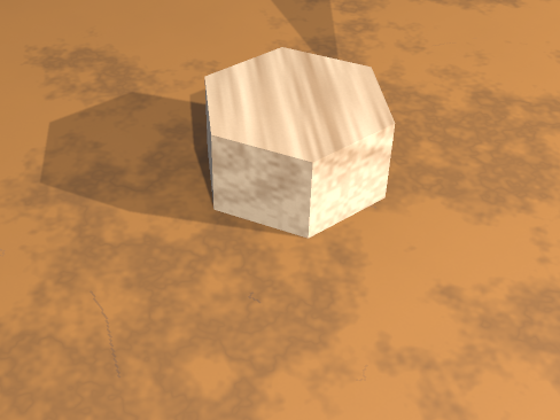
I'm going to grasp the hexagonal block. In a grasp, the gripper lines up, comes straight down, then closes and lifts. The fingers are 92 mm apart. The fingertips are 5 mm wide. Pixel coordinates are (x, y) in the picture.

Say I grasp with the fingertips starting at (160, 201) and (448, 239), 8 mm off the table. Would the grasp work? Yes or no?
No
